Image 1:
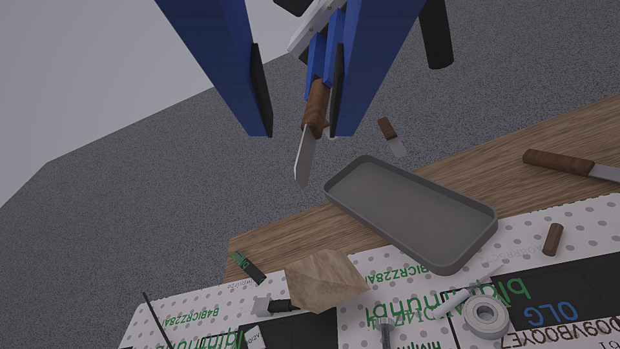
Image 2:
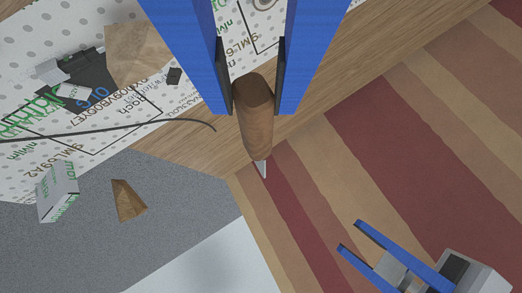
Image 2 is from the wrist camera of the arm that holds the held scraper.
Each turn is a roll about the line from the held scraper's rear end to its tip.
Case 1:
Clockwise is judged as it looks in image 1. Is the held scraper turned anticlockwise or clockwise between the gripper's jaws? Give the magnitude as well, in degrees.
clockwise, 28°

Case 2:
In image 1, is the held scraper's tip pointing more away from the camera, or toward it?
toward

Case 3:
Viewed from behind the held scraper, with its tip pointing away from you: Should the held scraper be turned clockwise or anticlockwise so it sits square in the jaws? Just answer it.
clockwise

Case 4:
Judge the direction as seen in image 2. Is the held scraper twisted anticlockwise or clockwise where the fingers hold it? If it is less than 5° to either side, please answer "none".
anticlockwise

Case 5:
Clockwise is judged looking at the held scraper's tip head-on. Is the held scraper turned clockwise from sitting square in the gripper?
yes
